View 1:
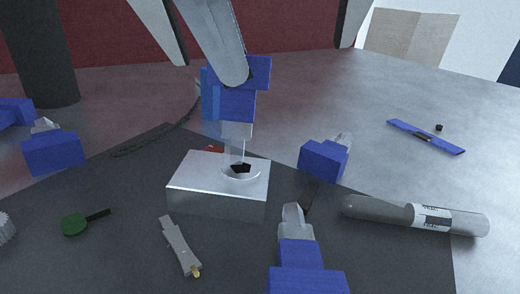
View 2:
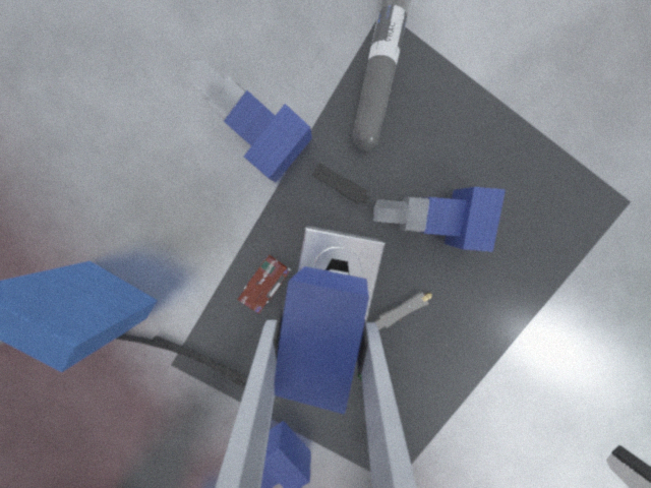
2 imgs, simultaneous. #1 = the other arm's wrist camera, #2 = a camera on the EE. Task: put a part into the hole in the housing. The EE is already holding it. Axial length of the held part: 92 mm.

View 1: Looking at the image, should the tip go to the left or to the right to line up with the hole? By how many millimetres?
6.4 mm right
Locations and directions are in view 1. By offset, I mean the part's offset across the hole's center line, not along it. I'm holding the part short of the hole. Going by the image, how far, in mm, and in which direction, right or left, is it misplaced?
6.4 mm, left
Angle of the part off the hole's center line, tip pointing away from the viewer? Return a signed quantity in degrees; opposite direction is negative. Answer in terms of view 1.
-9
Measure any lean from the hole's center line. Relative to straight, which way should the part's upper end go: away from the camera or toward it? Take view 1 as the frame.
Its upper end should go toward the camera.
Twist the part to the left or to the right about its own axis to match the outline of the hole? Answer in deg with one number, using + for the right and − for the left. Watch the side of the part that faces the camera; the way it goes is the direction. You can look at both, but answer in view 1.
-1
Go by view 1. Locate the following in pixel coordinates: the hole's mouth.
(241,167)
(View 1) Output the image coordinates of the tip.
(234,161)
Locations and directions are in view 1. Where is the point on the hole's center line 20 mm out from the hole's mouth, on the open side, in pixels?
(242,148)
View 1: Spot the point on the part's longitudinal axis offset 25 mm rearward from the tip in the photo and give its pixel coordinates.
(236,135)
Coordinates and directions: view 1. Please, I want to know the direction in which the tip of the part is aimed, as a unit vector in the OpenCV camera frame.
[-0.08, 0.93, 0.37]
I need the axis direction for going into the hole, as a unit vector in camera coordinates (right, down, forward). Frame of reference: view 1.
[-0.08, 0.85, 0.52]
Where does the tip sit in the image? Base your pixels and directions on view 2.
(338,281)
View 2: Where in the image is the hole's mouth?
(337,270)
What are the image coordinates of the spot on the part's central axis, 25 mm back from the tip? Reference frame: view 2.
(335,292)
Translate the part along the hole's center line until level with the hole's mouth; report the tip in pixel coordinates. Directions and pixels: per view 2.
(337,278)
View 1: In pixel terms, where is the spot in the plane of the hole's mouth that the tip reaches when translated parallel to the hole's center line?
(234,167)
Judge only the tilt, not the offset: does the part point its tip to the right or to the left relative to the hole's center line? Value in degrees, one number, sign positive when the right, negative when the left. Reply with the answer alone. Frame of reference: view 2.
9
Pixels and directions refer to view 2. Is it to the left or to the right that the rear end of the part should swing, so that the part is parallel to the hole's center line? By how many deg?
9° right
